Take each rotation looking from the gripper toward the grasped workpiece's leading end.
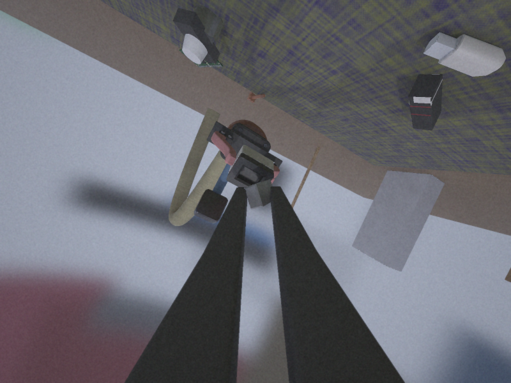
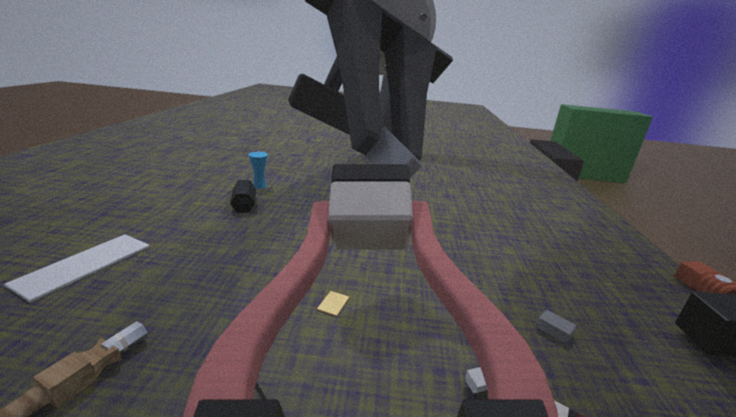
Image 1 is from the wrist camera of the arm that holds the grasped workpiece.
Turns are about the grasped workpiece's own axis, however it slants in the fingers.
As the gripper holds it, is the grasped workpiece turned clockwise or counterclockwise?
counterclockwise
